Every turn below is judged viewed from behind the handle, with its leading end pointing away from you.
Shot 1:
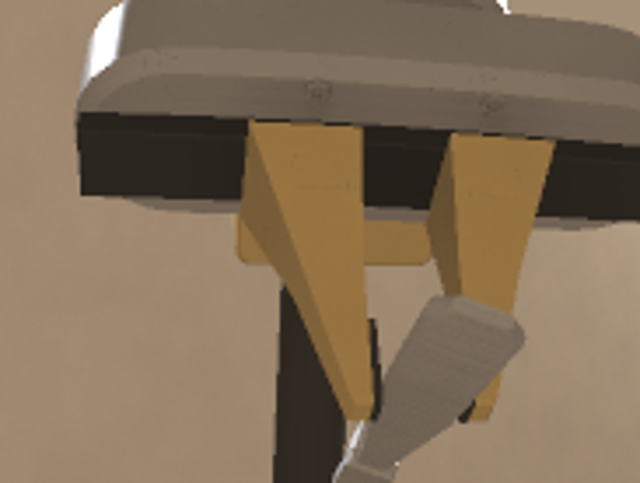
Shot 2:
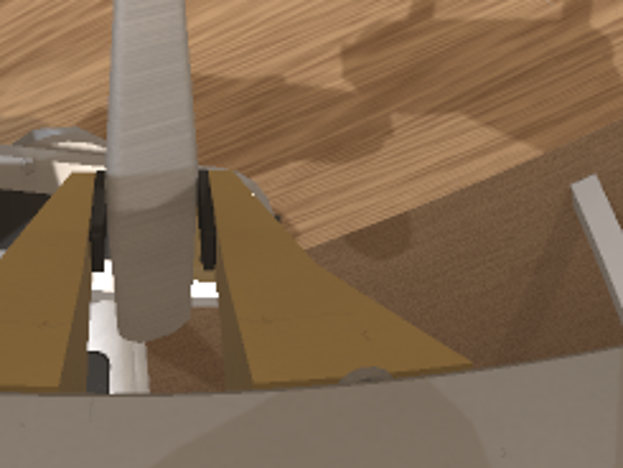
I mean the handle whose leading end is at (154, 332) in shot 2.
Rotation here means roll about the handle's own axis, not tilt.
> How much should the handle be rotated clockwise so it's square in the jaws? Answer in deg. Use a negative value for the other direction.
+20
